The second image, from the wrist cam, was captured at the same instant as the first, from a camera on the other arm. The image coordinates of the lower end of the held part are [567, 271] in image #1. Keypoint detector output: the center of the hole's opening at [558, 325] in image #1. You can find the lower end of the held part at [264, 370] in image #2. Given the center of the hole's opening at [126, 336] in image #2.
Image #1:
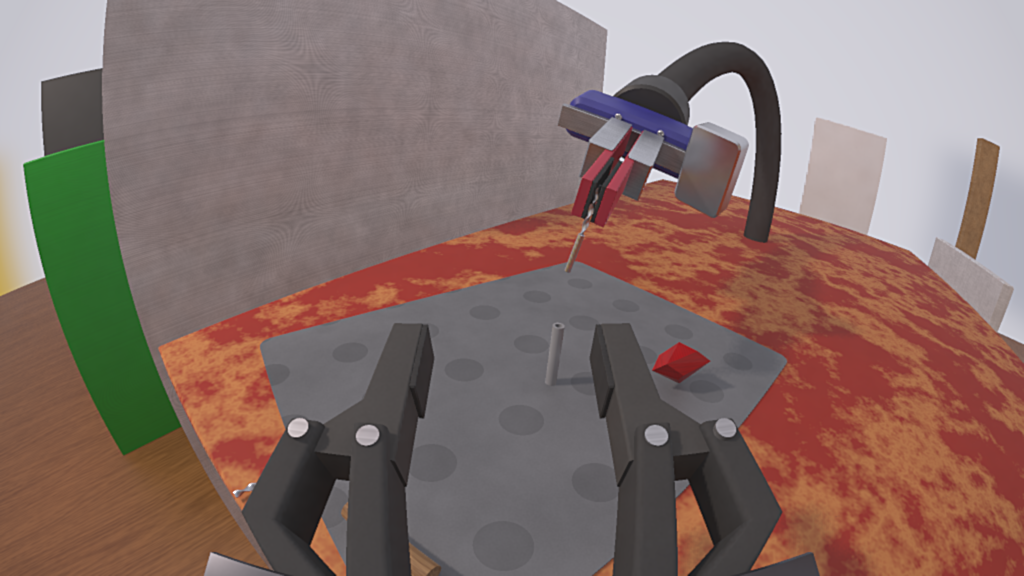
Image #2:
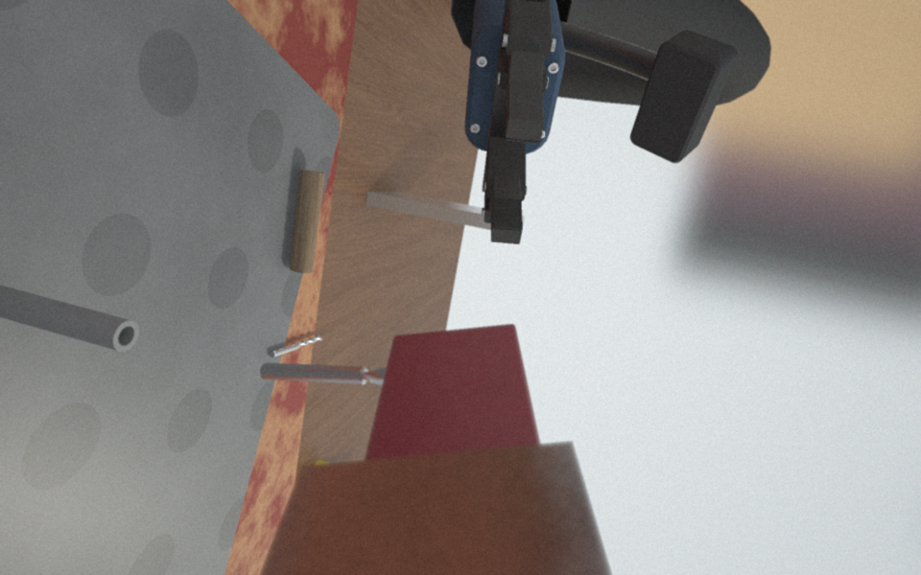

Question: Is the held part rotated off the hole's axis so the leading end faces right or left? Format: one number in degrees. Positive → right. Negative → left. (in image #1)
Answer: -13.1
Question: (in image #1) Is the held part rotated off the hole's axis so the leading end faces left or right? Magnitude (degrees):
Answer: left, 13.1°
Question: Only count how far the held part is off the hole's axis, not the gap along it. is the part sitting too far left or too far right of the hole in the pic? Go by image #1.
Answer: too far right
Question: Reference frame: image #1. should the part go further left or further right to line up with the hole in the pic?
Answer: further left
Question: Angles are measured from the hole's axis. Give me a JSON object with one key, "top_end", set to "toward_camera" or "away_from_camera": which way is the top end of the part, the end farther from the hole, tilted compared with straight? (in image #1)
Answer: {"top_end": "toward_camera"}
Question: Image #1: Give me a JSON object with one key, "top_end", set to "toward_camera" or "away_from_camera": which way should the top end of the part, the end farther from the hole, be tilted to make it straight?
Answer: {"top_end": "away_from_camera"}
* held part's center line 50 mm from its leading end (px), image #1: [599, 188]
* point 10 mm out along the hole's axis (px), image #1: [560, 310]
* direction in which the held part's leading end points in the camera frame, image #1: [-0.28, 0.83, 0.48]
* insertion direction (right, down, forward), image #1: [-0.06, 0.91, 0.41]
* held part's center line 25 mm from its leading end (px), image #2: [373, 375]
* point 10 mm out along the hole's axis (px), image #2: [164, 346]
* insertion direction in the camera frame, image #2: [-0.96, -0.21, 0.20]
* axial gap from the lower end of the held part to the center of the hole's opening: 0.0347 m
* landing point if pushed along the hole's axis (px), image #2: [125, 332]
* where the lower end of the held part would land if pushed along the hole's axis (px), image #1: [560, 325]
